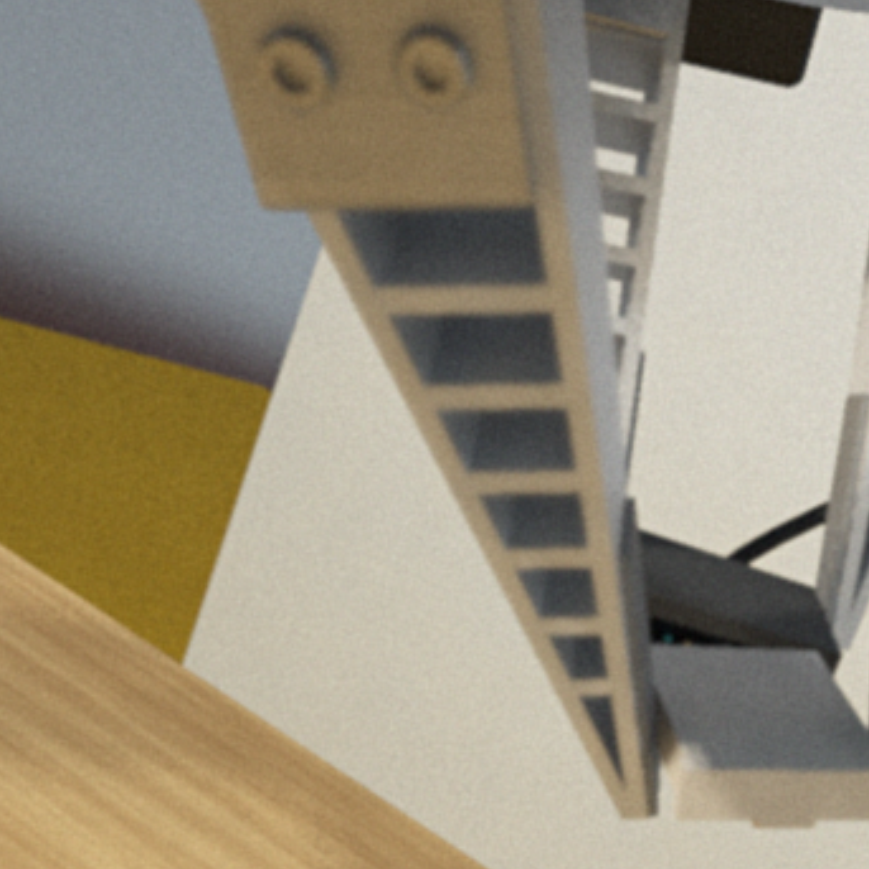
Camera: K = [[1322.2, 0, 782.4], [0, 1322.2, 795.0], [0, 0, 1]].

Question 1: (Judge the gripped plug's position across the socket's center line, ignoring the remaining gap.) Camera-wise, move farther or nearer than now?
Farther
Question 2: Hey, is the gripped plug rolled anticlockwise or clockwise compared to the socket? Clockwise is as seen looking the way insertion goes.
anticlockwise
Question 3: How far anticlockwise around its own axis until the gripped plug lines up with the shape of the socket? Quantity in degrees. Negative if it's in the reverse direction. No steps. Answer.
-13
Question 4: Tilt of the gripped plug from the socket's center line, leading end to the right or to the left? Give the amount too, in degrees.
left, 7 deg
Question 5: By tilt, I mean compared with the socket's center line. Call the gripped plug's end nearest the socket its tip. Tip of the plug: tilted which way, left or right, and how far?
7° to the left
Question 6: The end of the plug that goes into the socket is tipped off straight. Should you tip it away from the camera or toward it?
away
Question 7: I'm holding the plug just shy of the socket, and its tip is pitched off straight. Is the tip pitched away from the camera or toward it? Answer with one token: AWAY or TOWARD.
TOWARD
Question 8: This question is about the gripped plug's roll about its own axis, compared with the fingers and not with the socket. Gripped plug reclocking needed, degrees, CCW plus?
+10°
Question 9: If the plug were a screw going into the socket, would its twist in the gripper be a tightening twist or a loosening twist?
It would be a tightening twist of 10 degrees.
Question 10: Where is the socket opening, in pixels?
(726, 662)
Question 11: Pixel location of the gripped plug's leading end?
(725, 666)
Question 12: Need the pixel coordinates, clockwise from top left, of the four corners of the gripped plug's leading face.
(638, 643), (815, 650), (808, 689), (633, 684)
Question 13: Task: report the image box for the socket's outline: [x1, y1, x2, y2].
[636, 615, 814, 706]
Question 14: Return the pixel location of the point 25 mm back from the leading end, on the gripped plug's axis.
(783, 779)
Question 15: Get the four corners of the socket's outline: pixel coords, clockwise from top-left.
(651, 615), (814, 666), (797, 706), (636, 657)
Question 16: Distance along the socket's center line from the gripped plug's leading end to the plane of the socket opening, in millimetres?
12 mm
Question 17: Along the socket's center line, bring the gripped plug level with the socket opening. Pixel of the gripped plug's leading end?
(716, 626)
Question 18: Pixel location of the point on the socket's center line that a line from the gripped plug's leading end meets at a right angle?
(736, 704)
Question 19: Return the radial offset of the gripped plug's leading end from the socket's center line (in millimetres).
5 mm
